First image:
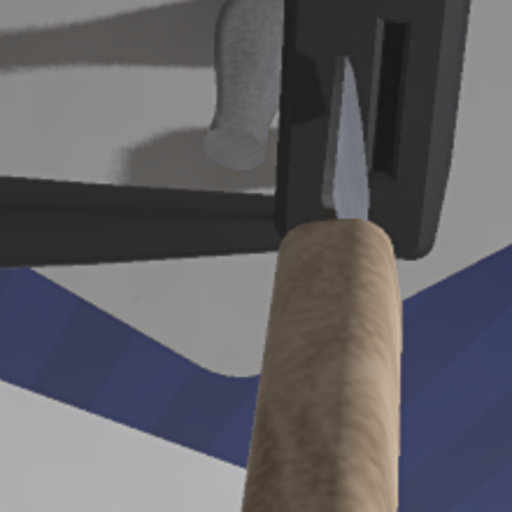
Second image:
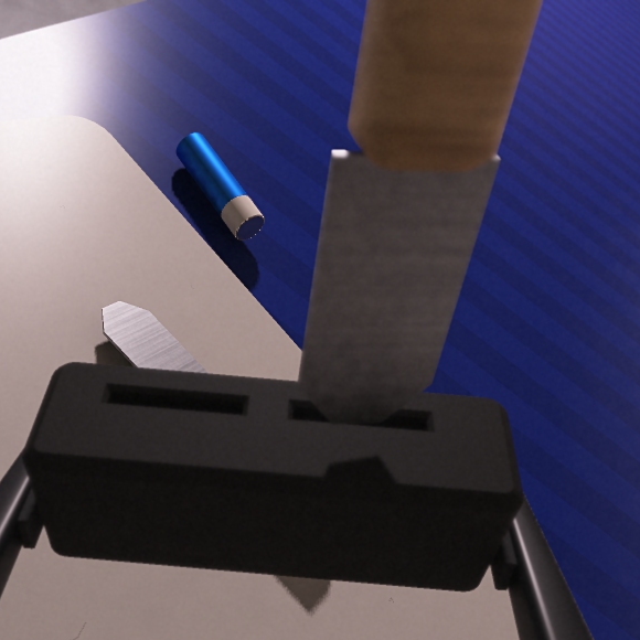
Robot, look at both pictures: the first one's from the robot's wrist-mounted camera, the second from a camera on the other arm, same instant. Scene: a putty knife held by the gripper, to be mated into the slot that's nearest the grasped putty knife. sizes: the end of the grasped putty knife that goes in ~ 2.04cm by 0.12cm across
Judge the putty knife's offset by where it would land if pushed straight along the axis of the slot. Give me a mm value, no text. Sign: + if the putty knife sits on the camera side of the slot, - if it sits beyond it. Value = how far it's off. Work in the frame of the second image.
4

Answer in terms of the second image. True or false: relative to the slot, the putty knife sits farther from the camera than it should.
False

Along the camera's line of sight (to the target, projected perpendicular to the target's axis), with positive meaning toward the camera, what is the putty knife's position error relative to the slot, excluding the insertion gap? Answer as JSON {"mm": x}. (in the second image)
{"mm": 4}

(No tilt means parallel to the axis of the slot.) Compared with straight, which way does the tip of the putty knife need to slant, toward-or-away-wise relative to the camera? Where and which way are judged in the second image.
Away from the camera

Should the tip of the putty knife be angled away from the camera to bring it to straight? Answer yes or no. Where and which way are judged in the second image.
yes

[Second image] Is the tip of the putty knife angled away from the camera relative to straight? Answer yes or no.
no

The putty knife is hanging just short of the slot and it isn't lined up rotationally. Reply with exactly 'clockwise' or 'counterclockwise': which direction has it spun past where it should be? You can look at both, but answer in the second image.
counterclockwise

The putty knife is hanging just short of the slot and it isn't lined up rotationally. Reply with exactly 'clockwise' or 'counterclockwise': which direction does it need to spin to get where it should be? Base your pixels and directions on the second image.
clockwise

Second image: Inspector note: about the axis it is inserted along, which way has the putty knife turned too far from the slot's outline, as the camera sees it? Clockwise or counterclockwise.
counterclockwise
